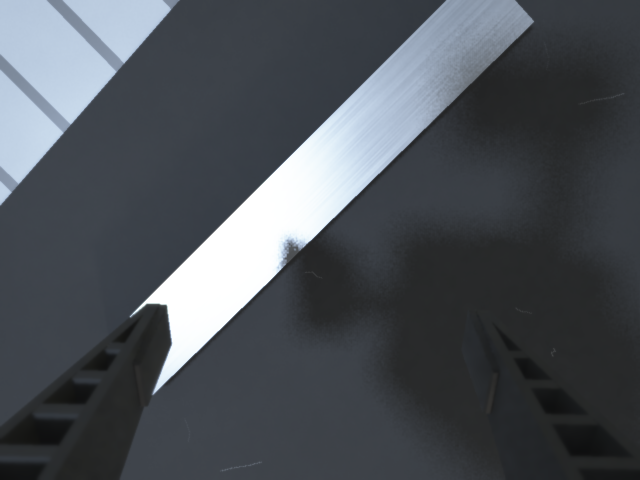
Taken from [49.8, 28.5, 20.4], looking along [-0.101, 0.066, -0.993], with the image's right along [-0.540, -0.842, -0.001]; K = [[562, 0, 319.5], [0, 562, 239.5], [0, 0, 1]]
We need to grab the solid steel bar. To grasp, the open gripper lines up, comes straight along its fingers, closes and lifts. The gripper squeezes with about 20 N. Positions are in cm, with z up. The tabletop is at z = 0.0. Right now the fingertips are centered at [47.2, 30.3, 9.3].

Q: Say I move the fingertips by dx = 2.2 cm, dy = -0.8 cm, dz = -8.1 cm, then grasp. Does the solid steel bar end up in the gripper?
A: No.

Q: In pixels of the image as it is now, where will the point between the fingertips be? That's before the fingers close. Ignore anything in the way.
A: [303, 196]

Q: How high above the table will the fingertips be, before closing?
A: 1.1 cm

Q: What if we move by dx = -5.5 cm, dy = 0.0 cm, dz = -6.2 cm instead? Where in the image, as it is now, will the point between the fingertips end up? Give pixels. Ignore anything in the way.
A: [409, 412]

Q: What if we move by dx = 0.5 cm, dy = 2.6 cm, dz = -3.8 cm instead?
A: [226, 323]

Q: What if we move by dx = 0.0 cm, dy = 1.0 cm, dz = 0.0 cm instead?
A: [275, 353]

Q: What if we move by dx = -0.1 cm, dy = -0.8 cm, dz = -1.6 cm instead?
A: [347, 293]

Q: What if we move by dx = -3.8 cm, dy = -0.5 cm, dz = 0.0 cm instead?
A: [433, 462]

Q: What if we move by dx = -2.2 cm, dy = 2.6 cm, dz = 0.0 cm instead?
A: [272, 475]
